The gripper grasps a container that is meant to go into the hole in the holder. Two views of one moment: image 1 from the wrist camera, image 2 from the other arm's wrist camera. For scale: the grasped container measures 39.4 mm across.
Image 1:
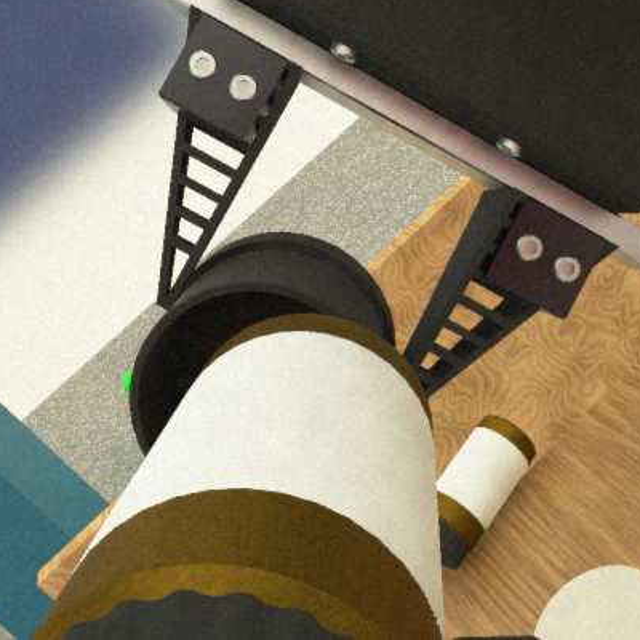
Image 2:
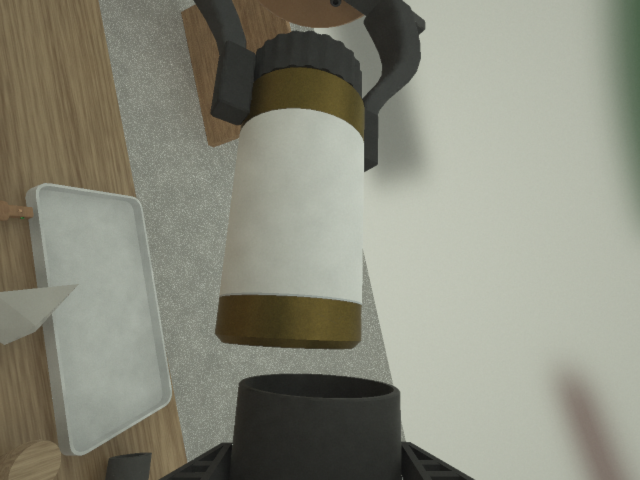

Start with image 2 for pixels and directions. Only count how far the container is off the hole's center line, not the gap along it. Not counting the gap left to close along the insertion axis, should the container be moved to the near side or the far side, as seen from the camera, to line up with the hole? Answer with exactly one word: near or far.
far
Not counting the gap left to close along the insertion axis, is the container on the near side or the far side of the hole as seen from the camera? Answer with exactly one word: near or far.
near
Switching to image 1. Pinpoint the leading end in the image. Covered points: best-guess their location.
(310, 427)
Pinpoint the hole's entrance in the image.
(255, 406)
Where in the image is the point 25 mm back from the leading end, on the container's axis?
(291, 502)
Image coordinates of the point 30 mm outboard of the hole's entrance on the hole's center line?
(220, 487)
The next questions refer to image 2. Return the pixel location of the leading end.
(288, 344)
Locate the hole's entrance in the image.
(319, 383)
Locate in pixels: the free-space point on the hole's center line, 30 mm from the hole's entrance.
(324, 277)
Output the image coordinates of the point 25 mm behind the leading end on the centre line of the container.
(294, 255)
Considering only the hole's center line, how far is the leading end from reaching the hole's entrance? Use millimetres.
10.3 mm
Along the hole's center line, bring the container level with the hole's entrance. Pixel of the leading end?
(285, 385)
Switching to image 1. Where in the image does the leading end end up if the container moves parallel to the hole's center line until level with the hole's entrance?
(316, 403)
